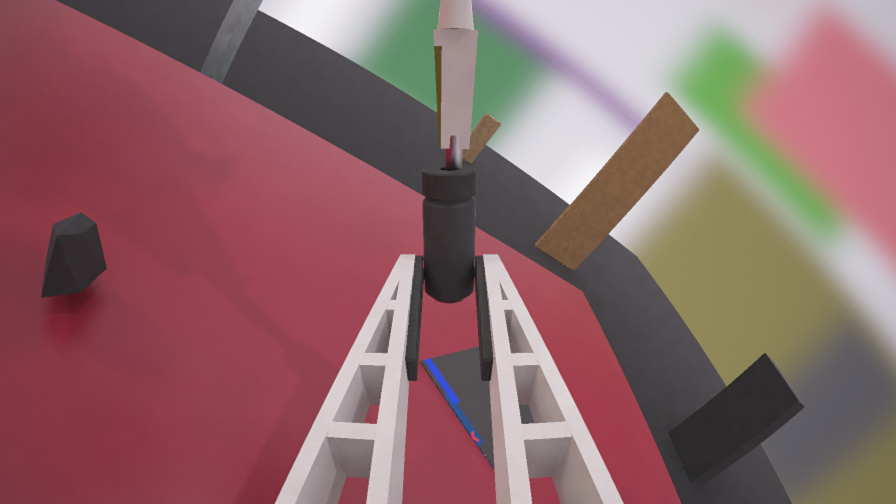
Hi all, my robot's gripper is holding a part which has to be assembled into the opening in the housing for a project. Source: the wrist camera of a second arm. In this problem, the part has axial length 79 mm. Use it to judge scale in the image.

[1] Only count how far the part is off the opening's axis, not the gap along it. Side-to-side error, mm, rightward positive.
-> 1 mm
